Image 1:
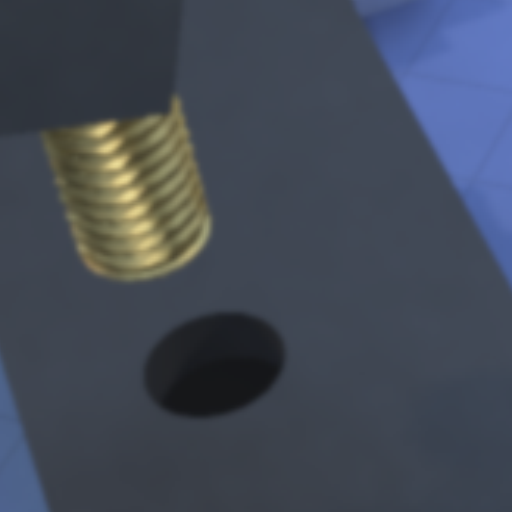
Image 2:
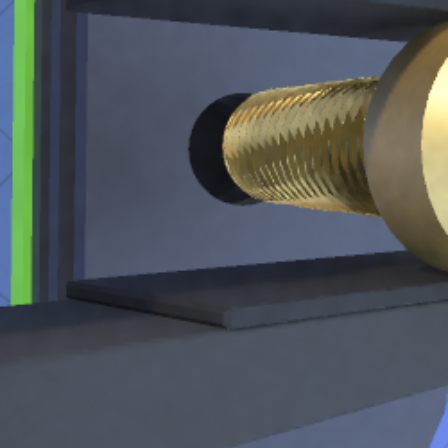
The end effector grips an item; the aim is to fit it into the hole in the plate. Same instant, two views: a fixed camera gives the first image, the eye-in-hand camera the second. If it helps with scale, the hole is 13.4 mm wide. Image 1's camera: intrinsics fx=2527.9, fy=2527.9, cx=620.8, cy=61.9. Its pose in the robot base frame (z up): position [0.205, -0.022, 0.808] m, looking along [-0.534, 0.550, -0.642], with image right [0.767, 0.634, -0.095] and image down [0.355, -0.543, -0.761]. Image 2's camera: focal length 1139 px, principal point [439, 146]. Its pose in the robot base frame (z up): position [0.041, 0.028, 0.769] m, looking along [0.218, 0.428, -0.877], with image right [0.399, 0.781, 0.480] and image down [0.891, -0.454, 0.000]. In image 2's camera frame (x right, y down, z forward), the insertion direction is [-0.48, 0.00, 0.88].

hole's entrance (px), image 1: [214, 363]
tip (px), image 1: [146, 237]
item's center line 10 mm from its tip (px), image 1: [121, 154]
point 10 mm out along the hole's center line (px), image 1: [192, 288]
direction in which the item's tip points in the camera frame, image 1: [0.09, 0.76, 0.64]
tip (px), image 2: [274, 146]
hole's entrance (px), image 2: [243, 149]
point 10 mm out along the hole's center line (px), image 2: [273, 149]
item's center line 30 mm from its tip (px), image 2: [406, 146]
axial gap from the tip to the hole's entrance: 17.4 mm
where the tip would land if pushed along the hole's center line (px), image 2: [222, 146]
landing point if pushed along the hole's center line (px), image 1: [186, 371]

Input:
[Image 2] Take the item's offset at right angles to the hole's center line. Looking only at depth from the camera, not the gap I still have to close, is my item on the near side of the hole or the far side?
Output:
It's on the near side.

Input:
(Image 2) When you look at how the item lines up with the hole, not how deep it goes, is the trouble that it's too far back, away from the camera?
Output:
No

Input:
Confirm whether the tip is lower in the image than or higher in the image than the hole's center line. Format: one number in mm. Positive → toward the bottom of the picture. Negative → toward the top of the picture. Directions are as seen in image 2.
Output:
-0.3
